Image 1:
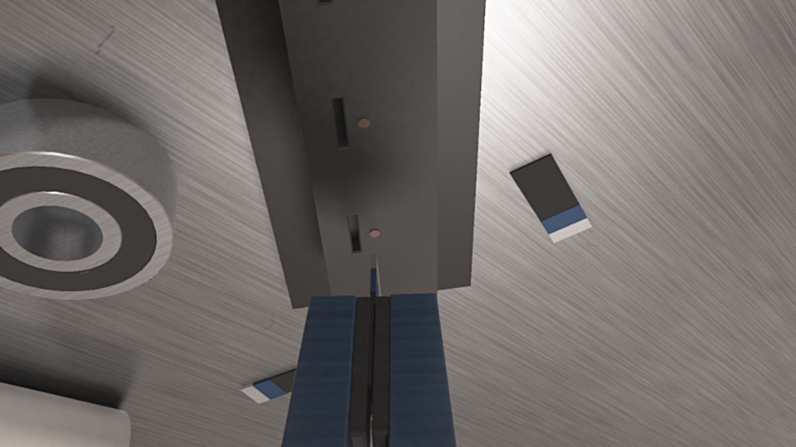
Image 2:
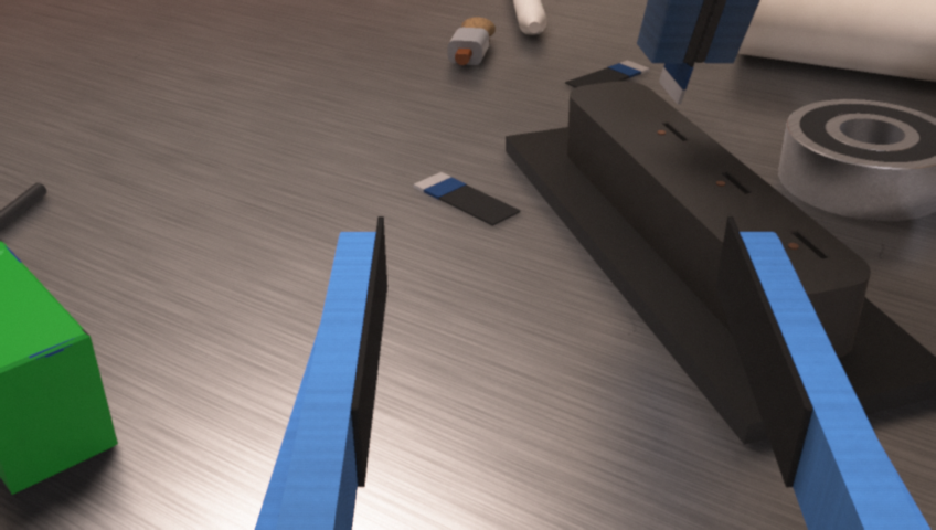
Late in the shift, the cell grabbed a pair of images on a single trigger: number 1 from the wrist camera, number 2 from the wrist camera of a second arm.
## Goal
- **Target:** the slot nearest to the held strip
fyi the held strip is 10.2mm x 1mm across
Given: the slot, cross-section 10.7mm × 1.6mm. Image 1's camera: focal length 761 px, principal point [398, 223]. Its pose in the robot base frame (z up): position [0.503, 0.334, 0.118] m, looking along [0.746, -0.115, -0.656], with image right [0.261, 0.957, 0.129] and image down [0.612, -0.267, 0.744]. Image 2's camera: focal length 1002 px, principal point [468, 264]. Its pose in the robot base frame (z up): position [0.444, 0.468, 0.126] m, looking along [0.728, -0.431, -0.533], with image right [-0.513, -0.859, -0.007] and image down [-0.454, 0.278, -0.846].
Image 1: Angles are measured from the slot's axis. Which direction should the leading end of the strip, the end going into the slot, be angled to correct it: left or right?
left
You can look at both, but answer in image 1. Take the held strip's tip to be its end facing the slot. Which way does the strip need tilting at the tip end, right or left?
Left
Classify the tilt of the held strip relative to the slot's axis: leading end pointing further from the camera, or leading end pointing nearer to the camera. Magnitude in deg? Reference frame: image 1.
Further, 11°
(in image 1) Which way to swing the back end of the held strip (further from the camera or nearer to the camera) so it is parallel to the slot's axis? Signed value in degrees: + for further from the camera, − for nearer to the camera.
+11
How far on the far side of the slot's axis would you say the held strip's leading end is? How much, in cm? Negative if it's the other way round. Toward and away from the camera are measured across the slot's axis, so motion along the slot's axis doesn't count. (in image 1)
-0.04
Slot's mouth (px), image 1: [354, 234]
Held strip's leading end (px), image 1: [376, 274]
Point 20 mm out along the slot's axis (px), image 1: [364, 319]
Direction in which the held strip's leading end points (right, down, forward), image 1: [0.00, -0.62, 0.79]
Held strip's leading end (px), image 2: [669, 92]
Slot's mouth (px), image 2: [675, 131]
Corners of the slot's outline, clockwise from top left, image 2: [662, 123], [668, 122], [689, 139], [683, 140]
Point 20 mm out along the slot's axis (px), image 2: [684, 53]
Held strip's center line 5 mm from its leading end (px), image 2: [675, 74]
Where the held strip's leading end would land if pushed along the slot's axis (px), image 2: [665, 133]
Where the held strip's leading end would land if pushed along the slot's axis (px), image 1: [370, 231]
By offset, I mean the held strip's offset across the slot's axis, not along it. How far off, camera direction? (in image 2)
2.0 mm too close to the camera.
